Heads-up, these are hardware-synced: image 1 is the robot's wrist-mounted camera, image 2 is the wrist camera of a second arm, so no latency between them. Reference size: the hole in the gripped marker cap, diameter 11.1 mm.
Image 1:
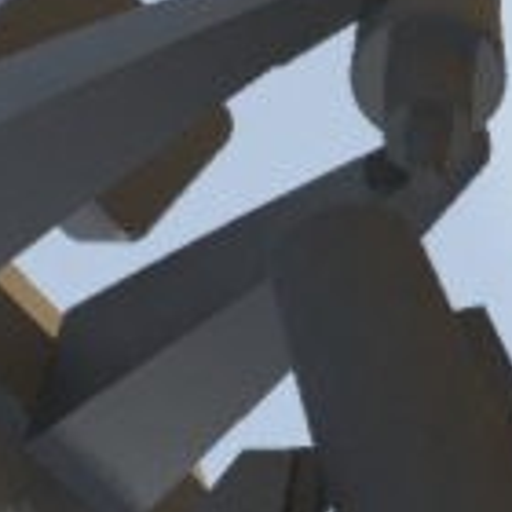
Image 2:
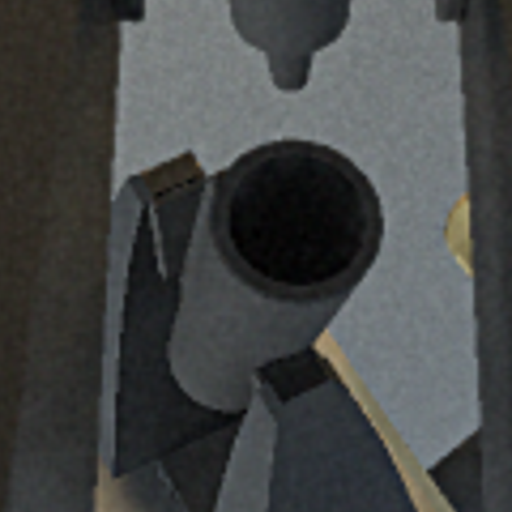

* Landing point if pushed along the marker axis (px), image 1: (353,213)
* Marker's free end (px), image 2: (289,77)
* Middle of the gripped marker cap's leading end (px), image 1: (347,268)
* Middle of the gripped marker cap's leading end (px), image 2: (297,219)
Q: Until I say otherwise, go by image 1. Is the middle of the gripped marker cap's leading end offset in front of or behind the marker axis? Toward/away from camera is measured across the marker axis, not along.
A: Behind
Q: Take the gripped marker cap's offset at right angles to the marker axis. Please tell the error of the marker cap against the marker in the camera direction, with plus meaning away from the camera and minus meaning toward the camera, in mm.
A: +4.0 mm
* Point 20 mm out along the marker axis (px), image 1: (423,317)
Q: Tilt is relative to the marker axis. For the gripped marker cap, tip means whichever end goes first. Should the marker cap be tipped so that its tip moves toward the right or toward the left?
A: Its tip should move toward the right.
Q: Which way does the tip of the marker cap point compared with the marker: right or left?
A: Left
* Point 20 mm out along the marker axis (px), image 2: (289,209)
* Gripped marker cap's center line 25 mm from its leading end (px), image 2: (259,295)
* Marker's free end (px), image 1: (426,182)
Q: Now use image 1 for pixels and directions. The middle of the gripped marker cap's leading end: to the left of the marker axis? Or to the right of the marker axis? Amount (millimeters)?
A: 6.6 mm left
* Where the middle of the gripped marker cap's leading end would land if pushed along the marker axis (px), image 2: (298,159)
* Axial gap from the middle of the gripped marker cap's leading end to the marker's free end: 8.7 mm
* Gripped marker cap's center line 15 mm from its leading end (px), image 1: (386,377)
